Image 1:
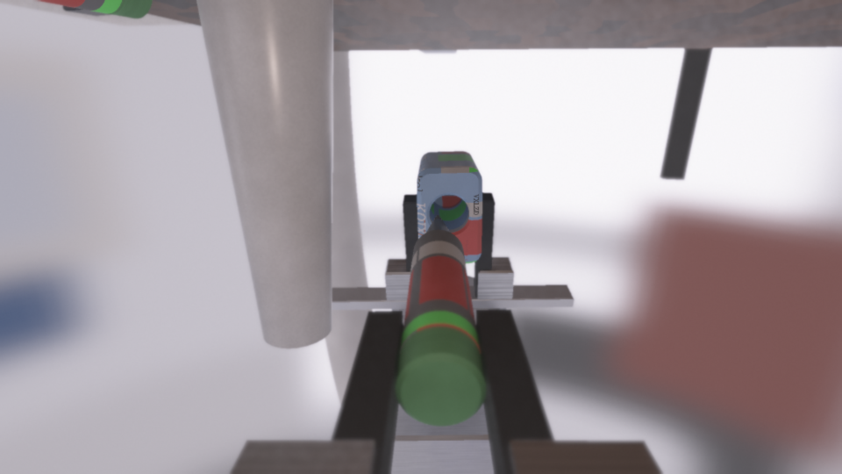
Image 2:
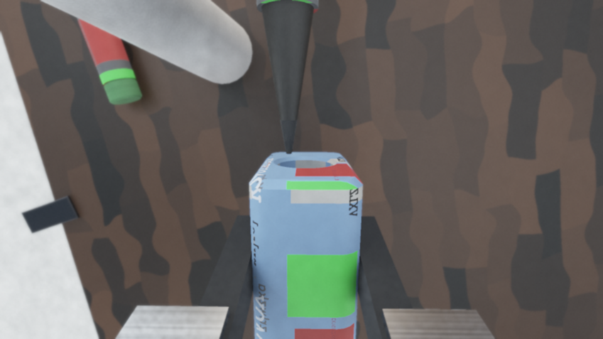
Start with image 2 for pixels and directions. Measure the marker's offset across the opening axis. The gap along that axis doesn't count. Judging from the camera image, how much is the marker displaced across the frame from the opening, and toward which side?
5 mm toward the left
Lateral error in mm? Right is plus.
-5 mm
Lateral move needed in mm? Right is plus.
5 mm
